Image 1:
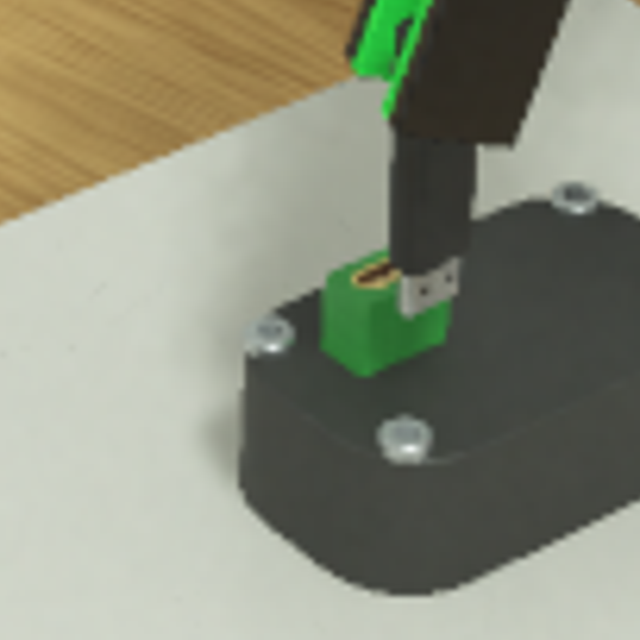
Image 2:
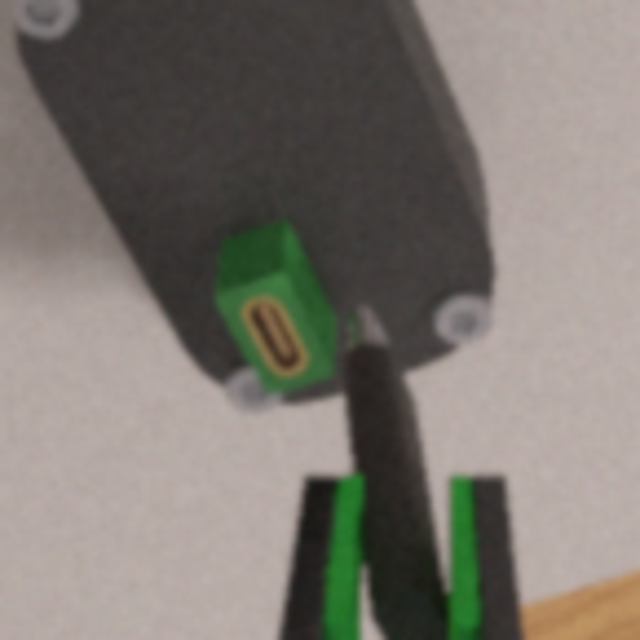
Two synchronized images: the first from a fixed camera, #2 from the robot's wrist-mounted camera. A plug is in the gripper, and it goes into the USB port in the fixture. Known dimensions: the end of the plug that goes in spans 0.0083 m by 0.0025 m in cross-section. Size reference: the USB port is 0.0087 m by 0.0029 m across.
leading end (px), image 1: (429, 300)
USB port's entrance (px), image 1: (388, 271)
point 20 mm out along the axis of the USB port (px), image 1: (398, 127)
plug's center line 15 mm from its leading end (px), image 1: (432, 199)
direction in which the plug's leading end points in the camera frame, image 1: [0.03, 0.79, 0.61]
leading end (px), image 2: (371, 336)
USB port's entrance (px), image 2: (275, 336)
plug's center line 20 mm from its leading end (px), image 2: (390, 470)
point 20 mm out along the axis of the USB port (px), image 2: (268, 458)
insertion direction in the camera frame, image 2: [-0.03, -0.60, 0.80]
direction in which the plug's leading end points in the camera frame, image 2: [-0.11, -0.65, 0.75]
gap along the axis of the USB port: 2 mm
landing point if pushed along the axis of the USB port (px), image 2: (371, 323)
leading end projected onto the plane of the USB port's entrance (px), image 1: (427, 316)
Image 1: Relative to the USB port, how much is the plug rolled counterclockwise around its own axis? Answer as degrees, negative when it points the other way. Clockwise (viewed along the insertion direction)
-0.6
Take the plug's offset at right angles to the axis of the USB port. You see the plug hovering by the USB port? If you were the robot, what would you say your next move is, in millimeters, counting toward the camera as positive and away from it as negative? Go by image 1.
-9 mm
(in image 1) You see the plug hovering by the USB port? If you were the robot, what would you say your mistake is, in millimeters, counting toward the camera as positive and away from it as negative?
+9 mm
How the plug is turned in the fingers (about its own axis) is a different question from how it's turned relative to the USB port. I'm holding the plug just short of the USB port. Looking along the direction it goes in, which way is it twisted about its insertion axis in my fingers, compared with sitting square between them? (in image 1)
Counterclockwise
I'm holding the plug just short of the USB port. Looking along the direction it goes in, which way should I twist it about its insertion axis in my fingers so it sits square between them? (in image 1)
Clockwise
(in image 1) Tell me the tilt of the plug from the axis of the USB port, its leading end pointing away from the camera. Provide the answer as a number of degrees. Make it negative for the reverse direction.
5.4
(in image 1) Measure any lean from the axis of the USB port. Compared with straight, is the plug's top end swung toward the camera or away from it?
The top end is swung toward the camera.
